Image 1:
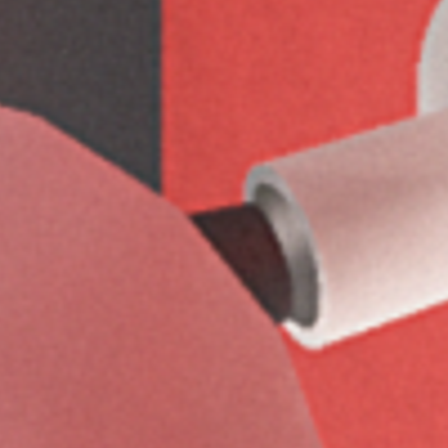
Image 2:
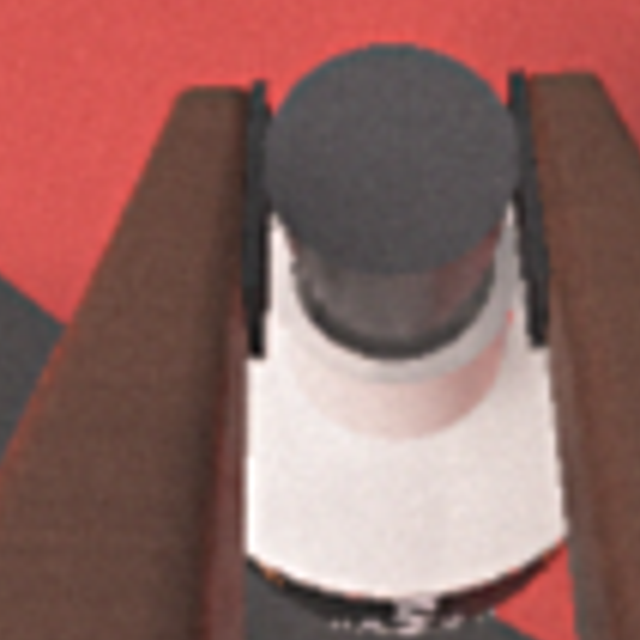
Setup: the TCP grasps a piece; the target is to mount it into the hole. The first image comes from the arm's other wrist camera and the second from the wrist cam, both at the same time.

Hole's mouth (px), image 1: [284, 256]
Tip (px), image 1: [265, 262]
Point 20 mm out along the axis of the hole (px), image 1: [148, 301]
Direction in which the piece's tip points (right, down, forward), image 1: [0.91, -0.29, 0.30]
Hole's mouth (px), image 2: [393, 267]
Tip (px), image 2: [394, 260]
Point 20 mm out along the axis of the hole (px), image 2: [390, 208]
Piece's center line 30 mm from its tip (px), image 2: [391, 163]
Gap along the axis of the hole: 2.9 mm
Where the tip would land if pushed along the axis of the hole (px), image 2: [394, 268]
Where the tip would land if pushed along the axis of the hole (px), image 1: [284, 256]
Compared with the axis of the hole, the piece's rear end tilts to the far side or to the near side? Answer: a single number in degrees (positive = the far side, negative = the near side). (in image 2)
0.1
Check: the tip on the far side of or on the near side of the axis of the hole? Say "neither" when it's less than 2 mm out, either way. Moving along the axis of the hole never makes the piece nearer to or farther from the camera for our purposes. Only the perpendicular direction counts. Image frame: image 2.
neither
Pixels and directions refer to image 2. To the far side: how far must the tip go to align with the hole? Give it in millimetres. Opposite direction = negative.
0.1
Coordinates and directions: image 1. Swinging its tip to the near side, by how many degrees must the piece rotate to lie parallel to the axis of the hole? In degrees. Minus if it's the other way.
-0.1
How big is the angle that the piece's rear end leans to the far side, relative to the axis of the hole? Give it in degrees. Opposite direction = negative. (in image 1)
0.1
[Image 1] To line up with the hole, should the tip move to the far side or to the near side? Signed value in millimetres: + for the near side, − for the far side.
-0.2
